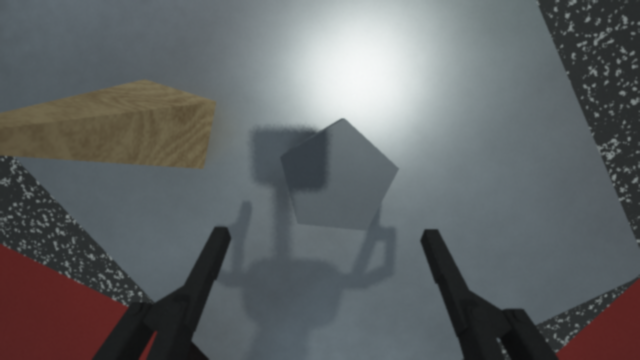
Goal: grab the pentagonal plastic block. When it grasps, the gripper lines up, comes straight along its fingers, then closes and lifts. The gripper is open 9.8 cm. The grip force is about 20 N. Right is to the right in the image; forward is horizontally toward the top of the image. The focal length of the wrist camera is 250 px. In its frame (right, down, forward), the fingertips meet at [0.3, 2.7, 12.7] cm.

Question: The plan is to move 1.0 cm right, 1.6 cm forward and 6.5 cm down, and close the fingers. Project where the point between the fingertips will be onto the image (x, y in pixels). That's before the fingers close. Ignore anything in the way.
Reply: [338, 175]

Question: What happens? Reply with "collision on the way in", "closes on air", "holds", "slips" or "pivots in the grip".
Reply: holds
